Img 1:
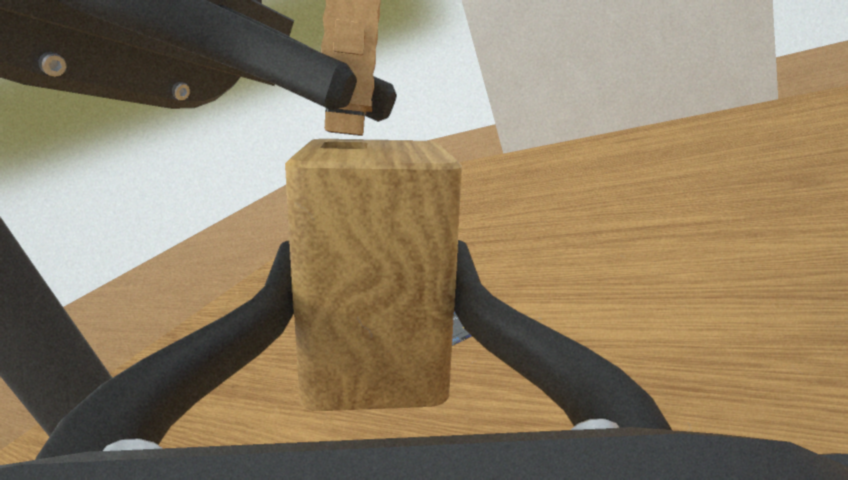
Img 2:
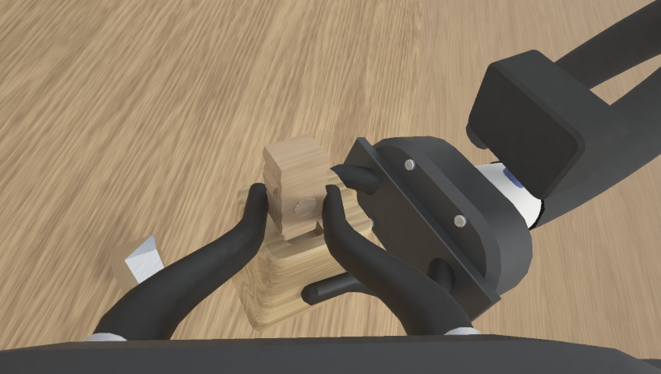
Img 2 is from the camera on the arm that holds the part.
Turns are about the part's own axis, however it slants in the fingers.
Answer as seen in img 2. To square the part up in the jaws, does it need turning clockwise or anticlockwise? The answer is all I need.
Clockwise
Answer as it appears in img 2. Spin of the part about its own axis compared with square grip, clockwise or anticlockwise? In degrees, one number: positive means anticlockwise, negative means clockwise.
27.3
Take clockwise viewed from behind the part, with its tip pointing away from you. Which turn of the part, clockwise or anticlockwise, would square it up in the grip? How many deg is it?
27.3 degrees clockwise
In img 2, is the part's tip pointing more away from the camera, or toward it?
Away
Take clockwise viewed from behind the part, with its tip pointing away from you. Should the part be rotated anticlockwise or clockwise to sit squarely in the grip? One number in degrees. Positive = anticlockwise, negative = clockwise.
-27.3
